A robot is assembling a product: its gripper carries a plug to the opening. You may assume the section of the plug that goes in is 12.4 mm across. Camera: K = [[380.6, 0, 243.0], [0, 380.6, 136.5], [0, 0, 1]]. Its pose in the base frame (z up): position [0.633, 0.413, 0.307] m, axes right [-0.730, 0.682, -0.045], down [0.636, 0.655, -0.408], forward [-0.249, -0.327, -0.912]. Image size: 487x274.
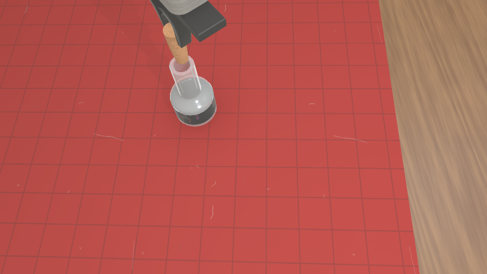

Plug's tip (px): [182, 58]
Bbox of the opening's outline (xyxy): [173, 57, 190, 72]
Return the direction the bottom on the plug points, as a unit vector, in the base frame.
[-0.02, -0.02, -1.00]
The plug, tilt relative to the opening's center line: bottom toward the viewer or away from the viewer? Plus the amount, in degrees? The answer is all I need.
Away, 2°
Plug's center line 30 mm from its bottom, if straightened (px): [173, 32]
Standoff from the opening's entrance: 4 mm
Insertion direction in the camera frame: [0.05, 0.41, 0.91]
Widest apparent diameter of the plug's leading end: 13 px
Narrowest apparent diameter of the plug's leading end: 11 px
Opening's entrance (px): [181, 64]
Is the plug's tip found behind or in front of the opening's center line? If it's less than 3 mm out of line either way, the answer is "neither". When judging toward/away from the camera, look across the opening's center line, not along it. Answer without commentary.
neither
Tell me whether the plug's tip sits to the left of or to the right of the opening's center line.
Right
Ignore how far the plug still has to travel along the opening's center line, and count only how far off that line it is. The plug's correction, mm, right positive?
-2 mm
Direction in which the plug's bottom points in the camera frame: [0.04, 0.38, 0.92]
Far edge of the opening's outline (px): [179, 58]
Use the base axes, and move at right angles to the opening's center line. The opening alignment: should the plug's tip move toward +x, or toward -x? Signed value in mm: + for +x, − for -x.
+2
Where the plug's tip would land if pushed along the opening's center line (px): [183, 61]
